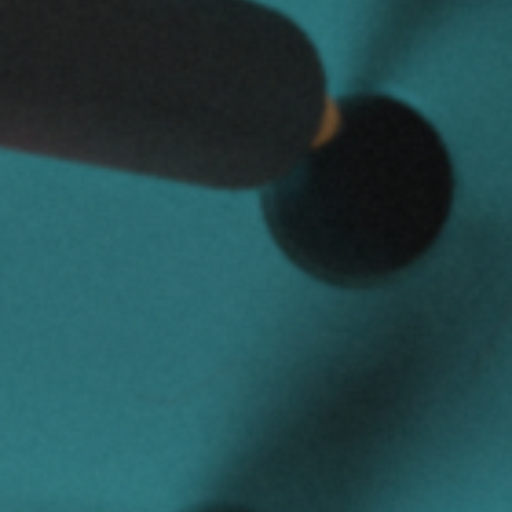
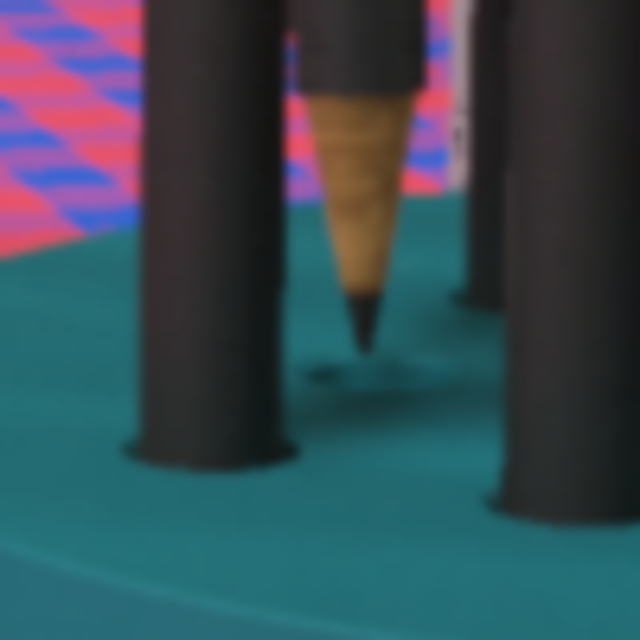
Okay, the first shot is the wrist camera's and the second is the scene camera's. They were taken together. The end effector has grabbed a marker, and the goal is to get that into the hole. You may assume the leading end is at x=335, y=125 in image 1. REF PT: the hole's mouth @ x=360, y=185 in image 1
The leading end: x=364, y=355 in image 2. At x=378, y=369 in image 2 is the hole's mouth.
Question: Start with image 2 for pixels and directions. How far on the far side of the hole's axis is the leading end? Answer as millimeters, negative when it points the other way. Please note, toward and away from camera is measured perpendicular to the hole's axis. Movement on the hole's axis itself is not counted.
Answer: +4.5
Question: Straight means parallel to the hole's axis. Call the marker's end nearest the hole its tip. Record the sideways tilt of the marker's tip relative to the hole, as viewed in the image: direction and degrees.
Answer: Right, 1.7°
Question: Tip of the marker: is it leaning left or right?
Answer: Right.
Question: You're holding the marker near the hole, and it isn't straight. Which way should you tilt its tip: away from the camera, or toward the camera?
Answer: away
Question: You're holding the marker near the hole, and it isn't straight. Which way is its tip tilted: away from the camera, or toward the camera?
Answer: toward
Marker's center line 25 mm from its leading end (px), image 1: x=231, y=95
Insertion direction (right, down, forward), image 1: [0.31, -0.07, 0.95]
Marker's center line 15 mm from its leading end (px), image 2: x=362, y=191
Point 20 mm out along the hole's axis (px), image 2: x=382, y=151
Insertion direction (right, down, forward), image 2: [0.03, 0.98, 0.20]
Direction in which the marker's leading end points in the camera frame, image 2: [0.04, 0.99, 0.11]
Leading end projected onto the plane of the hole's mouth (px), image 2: x=364, y=357
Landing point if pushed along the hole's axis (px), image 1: x=336, y=125
